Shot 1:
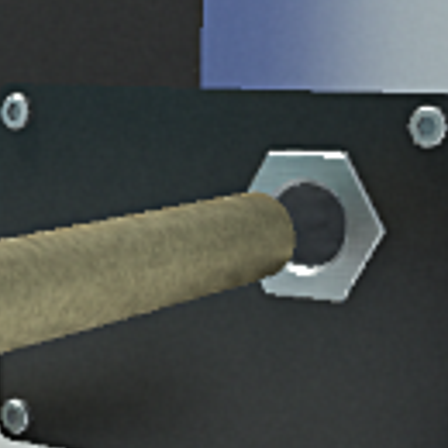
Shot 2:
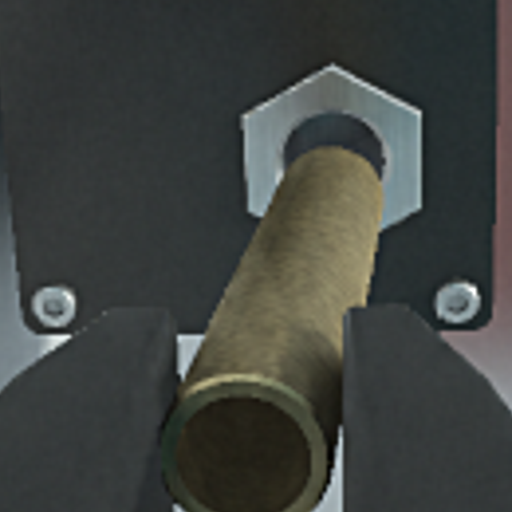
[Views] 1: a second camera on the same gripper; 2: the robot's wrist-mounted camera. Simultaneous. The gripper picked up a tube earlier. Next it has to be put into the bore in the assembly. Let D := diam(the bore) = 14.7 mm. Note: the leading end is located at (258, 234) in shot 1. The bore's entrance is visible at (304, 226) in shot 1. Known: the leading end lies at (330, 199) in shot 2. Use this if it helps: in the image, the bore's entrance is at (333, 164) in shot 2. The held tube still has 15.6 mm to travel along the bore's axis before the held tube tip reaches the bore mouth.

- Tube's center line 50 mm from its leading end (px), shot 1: (39, 287)
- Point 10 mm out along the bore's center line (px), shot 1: (279, 230)
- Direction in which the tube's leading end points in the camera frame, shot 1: [0.50, -0.05, 0.86]
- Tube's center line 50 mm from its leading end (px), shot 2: (291, 315)
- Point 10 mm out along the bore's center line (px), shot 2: (332, 190)
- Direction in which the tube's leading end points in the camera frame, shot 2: [0.08, -0.17, 0.98]
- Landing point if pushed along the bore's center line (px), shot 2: (331, 157)
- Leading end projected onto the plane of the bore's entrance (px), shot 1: (299, 227)
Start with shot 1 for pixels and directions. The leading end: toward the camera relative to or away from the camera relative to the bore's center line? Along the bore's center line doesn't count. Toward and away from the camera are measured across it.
Away
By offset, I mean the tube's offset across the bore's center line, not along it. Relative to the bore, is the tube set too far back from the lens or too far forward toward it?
Too far back from the lens, 1.1 mm.
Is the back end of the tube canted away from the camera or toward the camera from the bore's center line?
Away
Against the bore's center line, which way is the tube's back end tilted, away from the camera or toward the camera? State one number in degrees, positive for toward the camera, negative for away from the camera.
-10
